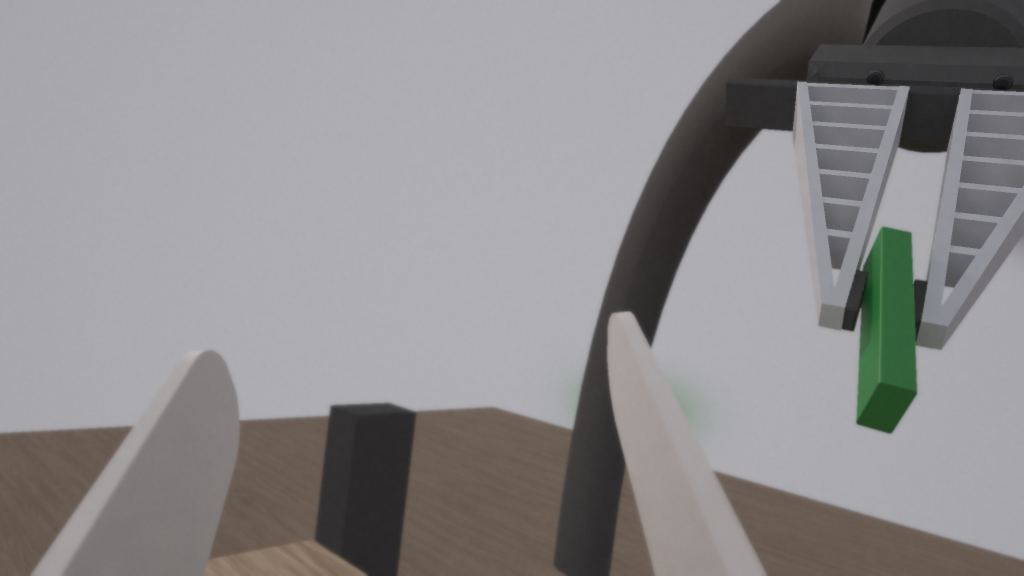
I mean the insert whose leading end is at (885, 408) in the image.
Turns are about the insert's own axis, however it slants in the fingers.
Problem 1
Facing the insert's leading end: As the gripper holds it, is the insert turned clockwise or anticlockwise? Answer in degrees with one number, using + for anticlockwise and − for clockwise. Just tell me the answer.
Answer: -11.4
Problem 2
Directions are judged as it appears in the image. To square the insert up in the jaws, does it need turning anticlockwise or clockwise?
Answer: anticlockwise
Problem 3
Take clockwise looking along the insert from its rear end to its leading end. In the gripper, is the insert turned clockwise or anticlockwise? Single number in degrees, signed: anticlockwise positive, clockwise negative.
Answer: 11.4
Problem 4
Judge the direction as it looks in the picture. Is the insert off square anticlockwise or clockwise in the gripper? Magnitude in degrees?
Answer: 11.4 deg clockwise
